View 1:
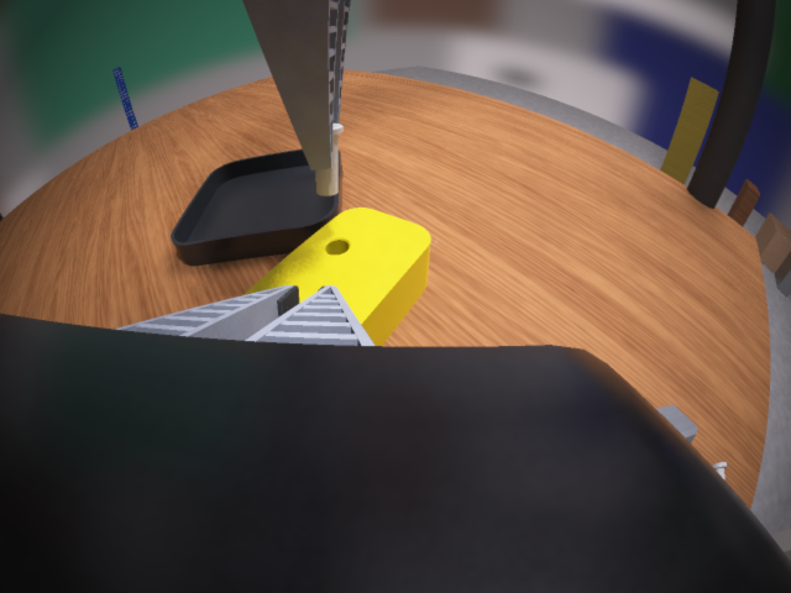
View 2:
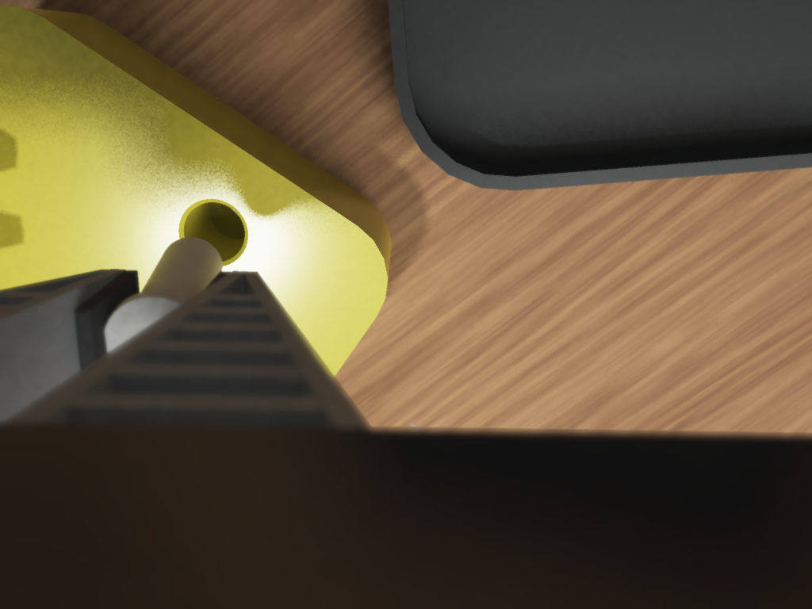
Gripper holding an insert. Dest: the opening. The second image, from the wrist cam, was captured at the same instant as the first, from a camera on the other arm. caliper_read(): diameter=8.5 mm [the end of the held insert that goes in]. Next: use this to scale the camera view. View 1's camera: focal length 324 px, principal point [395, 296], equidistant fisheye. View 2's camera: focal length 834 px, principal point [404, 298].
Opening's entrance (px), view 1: [336, 246]
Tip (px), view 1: [327, 191]
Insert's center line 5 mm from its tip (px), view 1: [327, 179]
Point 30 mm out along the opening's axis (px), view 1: [327, 184]
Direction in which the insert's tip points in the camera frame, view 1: [-0.08, 0.73, 0.68]
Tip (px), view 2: [192, 265]
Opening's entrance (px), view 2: [213, 233]
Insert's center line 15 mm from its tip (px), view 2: [173, 306]
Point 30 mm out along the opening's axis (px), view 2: [163, 280]
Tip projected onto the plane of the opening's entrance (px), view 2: [229, 228]
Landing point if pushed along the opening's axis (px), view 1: [335, 242]
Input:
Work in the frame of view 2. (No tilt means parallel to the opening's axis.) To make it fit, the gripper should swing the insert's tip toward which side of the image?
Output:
Right
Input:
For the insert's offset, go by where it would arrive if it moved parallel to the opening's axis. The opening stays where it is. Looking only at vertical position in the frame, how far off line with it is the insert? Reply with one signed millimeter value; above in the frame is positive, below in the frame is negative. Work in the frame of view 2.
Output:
+1 mm
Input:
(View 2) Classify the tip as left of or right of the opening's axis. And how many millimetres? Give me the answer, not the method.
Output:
Right, 3 mm
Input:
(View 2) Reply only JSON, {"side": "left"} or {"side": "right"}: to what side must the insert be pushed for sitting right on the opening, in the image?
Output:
{"side": "left"}
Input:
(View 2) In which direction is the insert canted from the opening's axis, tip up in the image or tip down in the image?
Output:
Up
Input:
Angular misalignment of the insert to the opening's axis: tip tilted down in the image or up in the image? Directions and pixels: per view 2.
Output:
Up
